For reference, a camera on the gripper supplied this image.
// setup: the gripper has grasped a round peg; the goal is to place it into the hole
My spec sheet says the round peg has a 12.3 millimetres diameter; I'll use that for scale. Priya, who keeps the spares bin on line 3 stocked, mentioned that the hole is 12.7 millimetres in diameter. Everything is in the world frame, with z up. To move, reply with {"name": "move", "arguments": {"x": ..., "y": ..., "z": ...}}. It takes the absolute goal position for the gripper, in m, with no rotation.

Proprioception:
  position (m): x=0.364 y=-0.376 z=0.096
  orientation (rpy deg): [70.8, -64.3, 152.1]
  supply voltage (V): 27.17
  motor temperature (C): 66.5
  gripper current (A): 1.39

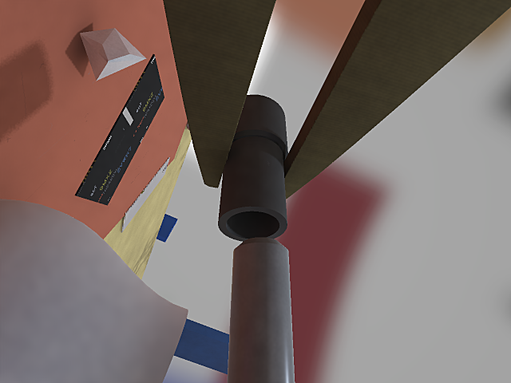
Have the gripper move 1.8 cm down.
{"name": "move", "arguments": {"x": 0.364, "y": -0.376, "z": 0.078}}
